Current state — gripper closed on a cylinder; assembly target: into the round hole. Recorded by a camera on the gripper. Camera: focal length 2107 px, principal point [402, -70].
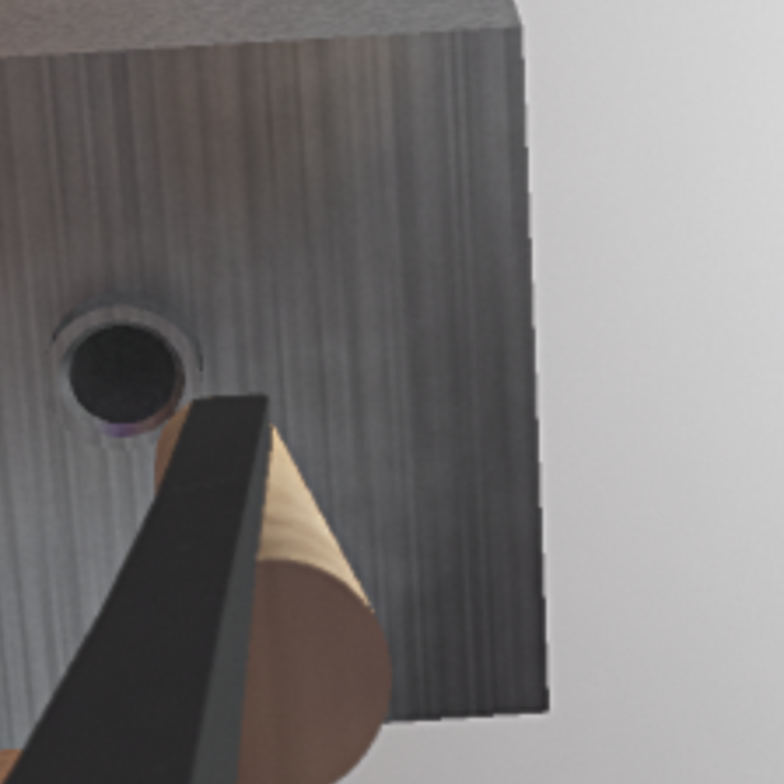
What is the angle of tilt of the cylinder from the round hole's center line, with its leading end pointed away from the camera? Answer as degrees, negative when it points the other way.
21

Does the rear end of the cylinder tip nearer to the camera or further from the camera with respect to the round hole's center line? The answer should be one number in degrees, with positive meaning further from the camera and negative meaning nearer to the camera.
-21

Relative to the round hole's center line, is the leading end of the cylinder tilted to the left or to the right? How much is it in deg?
1° left

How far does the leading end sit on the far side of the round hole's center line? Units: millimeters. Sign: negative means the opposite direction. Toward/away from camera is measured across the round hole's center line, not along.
-13

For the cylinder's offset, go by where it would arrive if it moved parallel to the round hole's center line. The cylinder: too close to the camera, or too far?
Too close
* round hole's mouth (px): [121, 379]
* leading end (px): [218, 459]
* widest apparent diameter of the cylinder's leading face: 130 px
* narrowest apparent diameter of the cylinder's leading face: 126 px
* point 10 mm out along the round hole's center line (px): [112, 421]
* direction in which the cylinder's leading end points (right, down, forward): [-0.12, 0.13, 0.98]
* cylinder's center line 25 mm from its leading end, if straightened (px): [203, 614]
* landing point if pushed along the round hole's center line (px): [235, 284]
